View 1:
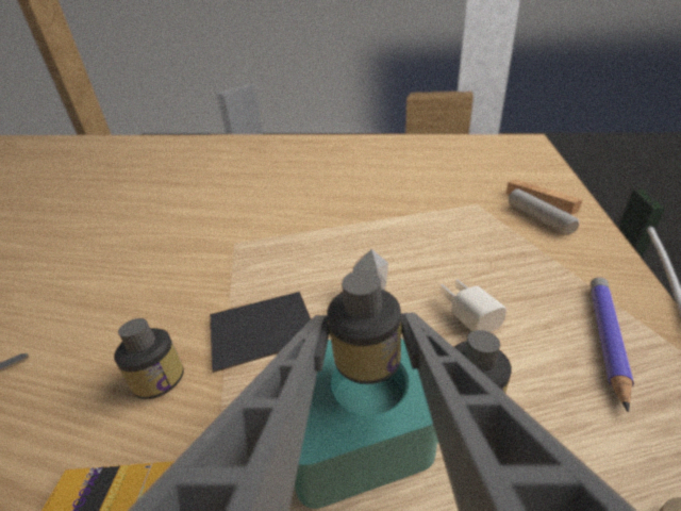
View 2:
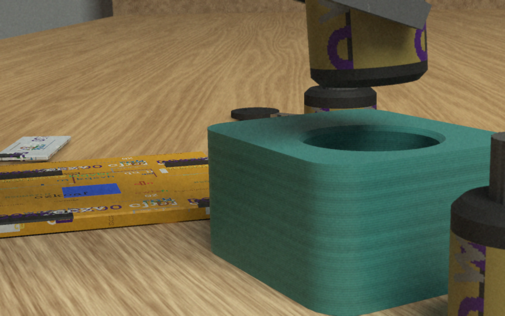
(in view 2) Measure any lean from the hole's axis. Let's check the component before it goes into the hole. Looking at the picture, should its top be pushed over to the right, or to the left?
Right
